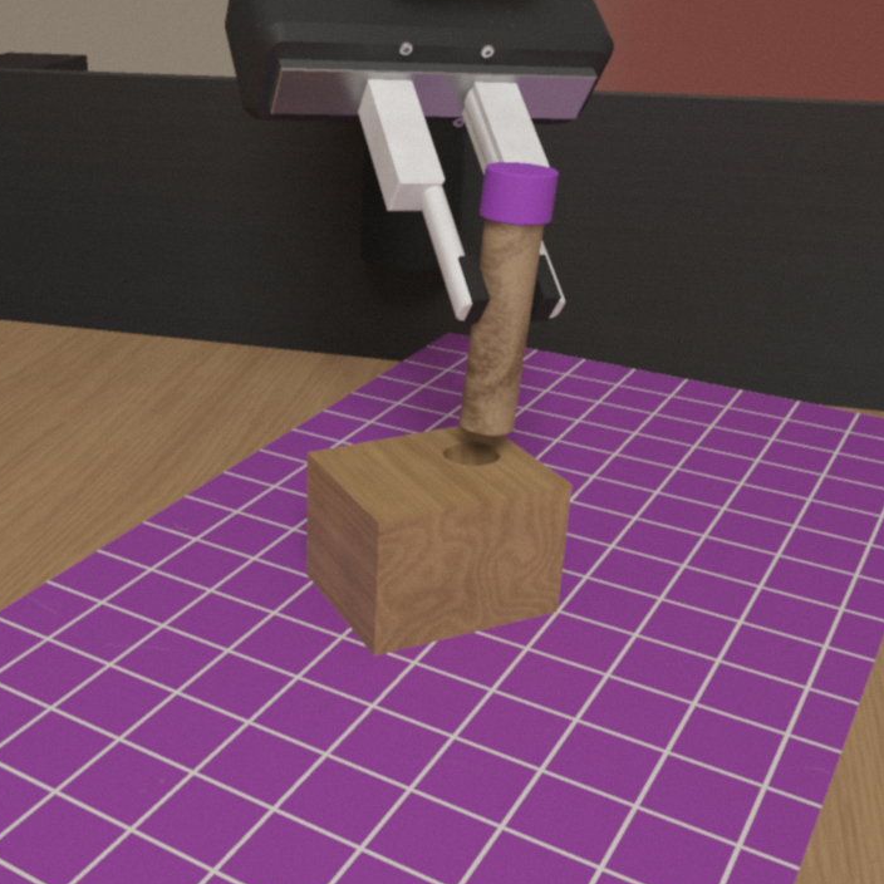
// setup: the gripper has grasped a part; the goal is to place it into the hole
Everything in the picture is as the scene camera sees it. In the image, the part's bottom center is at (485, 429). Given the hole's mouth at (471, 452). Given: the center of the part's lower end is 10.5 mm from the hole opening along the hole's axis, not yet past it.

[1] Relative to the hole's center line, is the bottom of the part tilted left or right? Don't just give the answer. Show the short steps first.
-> Bottom at (485, 429)
50 mm back along its center line: (503, 301)
If it were straight, that would be at (495, 301)
The difference has a component of 8.0 px right
At about 2.83 px/mm, that's 8.0 / 2.83 = 2.8 mm
Its back end leans asin(2.8 / 50) = 3° that way, so its bottom points left
Final answer: left
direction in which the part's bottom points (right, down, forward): [-0.05, 0.90, 0.43]
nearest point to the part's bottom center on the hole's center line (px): (473, 427)
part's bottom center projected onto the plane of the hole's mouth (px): (483, 454)
